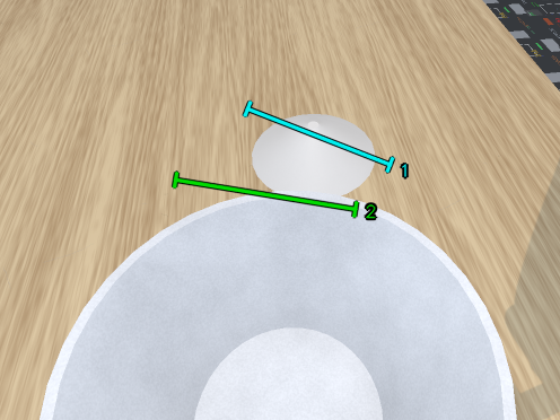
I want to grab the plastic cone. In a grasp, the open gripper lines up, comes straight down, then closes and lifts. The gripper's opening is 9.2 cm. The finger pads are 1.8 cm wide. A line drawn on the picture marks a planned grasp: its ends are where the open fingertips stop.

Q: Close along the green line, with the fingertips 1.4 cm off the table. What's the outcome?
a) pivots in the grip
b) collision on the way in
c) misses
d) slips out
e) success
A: c
